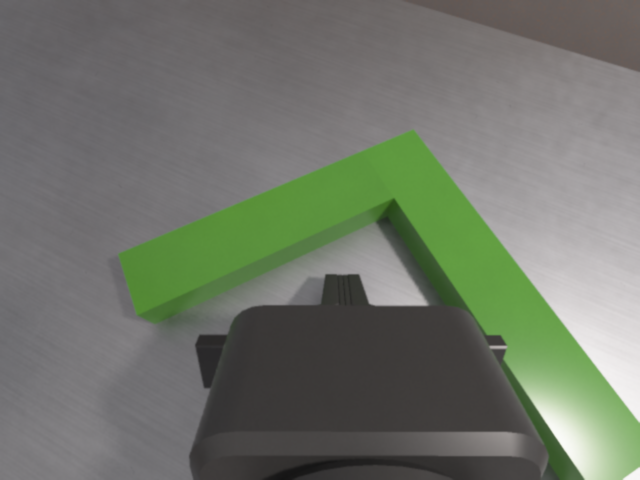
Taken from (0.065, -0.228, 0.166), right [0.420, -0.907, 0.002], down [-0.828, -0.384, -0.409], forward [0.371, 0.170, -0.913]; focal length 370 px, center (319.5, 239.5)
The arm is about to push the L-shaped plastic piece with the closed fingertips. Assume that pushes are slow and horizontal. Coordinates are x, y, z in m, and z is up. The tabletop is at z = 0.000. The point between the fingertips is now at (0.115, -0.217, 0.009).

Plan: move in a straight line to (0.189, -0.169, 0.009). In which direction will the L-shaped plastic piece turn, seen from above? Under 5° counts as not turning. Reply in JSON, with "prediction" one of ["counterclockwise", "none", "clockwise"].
{"prediction": "clockwise"}
